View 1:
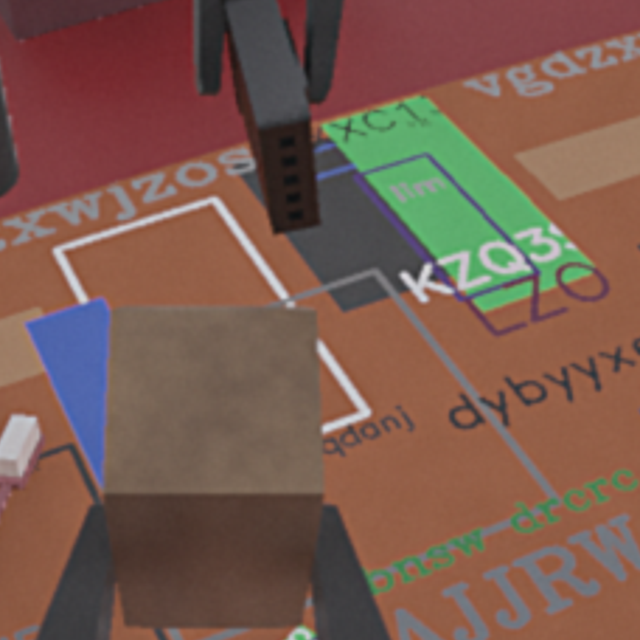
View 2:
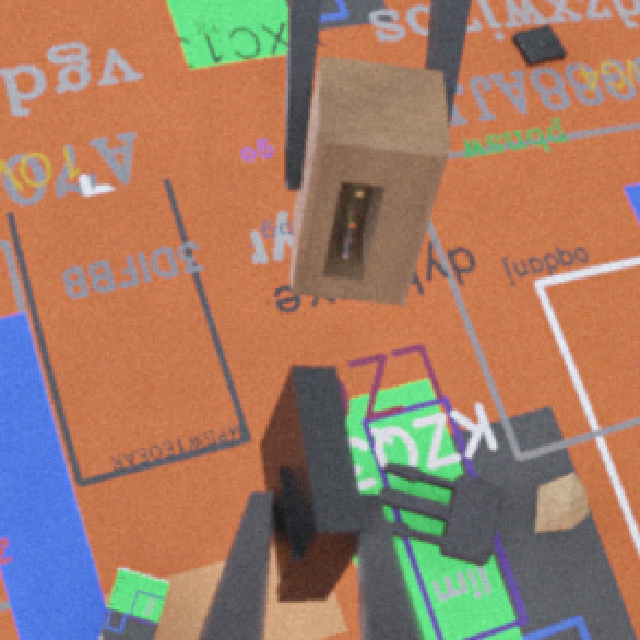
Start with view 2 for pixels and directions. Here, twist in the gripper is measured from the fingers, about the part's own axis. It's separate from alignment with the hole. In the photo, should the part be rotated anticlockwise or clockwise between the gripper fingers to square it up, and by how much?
It should be rotated 14° anticlockwise between the fingers.
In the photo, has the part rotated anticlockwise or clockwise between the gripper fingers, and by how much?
It has rotated 14° clockwise between the fingers.
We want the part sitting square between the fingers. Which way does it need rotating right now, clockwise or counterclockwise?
It needs rotating counterclockwise, by 14°.
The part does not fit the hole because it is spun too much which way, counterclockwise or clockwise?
clockwise
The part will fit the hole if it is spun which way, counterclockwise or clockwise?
counterclockwise
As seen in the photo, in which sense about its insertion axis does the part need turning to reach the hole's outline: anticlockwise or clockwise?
anticlockwise
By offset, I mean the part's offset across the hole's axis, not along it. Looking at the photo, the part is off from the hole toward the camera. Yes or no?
No
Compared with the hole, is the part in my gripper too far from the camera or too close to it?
It's too far from the camera.
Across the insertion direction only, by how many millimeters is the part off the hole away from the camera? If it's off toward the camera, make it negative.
+2.4 mm
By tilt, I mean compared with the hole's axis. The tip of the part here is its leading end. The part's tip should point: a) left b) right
b
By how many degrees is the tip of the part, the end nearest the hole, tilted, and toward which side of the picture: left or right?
9° to the left
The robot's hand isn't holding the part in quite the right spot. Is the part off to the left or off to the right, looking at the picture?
It's off to the left.
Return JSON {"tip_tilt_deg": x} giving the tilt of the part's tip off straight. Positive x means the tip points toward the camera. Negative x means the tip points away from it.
{"tip_tilt_deg": 5}
